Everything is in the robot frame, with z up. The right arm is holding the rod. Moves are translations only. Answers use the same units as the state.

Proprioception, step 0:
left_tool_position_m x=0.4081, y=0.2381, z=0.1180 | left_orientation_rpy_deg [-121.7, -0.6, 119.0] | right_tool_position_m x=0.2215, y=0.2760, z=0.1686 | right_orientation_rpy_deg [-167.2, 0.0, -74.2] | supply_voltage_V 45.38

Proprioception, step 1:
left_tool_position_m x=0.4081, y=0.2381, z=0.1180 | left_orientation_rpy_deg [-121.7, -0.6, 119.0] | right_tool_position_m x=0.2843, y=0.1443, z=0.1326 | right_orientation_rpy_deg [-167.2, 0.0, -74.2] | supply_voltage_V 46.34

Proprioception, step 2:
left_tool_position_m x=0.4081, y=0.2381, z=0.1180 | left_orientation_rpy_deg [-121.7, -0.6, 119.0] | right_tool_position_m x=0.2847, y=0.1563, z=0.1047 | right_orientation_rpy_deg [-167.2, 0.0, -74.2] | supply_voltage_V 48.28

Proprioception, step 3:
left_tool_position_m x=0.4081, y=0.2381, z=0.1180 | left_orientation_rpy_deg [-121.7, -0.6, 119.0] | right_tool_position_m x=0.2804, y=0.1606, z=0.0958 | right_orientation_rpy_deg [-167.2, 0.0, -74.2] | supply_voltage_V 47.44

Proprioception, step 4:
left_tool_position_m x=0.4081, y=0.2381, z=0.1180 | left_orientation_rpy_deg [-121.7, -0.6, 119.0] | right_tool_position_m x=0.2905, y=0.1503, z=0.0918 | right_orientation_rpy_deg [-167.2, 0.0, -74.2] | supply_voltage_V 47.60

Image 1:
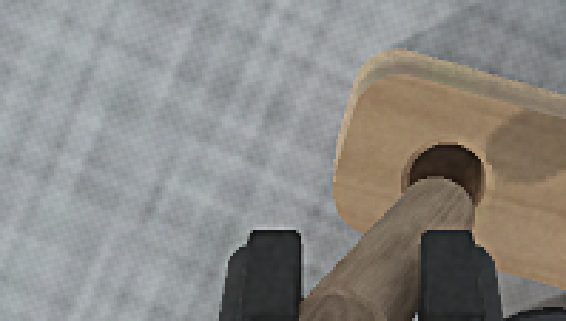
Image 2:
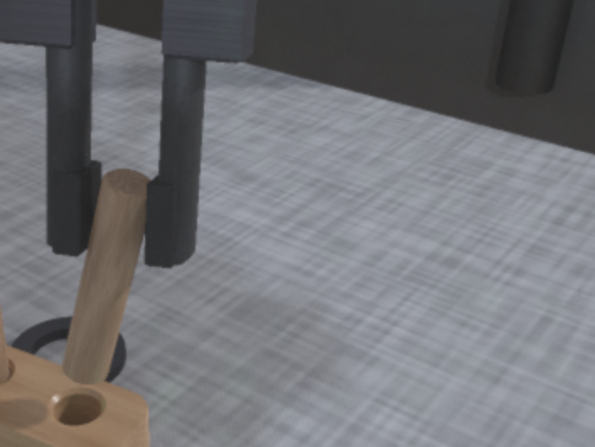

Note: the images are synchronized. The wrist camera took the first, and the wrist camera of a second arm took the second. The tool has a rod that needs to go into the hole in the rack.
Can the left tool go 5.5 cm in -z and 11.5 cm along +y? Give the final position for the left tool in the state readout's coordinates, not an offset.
x=0.4081, y=0.3531, z=0.0630
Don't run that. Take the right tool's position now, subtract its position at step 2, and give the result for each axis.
x=0.0058, y=-0.0060, z=-0.0129
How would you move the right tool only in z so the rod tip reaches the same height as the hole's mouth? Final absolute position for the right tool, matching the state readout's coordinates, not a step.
x=0.2905, y=0.1503, z=0.0788
